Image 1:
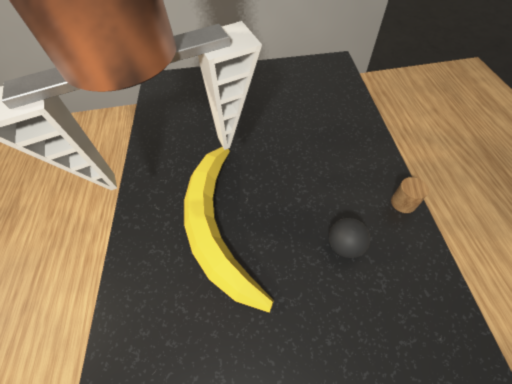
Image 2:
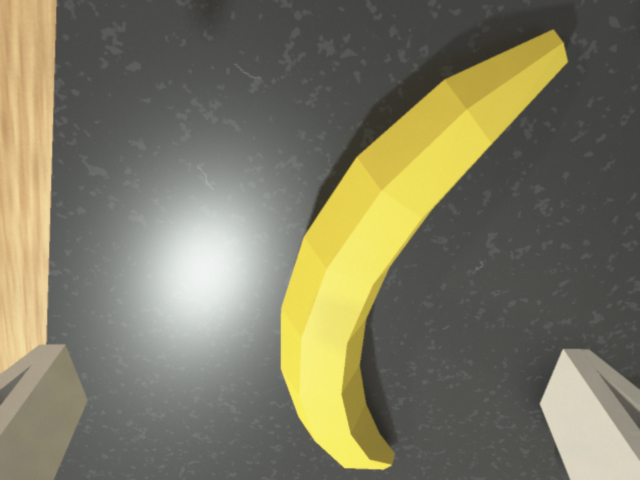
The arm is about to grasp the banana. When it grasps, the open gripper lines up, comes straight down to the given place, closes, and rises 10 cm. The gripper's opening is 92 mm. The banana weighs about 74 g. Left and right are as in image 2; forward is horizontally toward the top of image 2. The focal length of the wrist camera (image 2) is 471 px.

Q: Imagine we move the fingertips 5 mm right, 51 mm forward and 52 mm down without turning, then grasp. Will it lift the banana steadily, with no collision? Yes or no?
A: No

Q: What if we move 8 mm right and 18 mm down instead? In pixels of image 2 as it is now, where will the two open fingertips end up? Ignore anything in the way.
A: (148, 309) and (554, 313)
